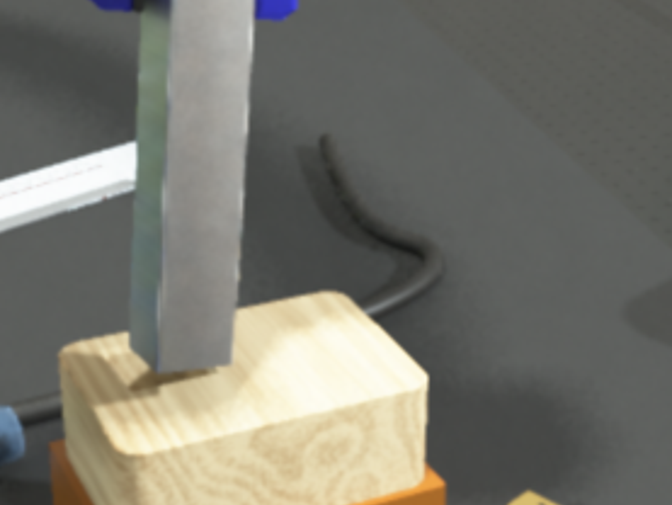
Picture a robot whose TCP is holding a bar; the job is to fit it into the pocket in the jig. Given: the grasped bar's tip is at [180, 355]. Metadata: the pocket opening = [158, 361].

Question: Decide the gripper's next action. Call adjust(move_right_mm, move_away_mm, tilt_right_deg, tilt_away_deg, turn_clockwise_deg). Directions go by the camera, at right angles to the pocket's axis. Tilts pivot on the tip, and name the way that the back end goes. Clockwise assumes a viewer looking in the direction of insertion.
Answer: adjust(-4.0, 11.9, -5, -9, 2)

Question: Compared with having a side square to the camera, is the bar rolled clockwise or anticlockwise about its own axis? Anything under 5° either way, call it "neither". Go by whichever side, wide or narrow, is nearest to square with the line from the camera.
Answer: anticlockwise

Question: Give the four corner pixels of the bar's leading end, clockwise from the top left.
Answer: [126, 345], [203, 338], [235, 365], [156, 373]

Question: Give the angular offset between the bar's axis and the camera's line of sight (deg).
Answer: 70°

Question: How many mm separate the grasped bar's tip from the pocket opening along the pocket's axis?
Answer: 8 mm

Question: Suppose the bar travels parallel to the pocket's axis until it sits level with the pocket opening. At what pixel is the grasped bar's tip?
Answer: [182, 391]
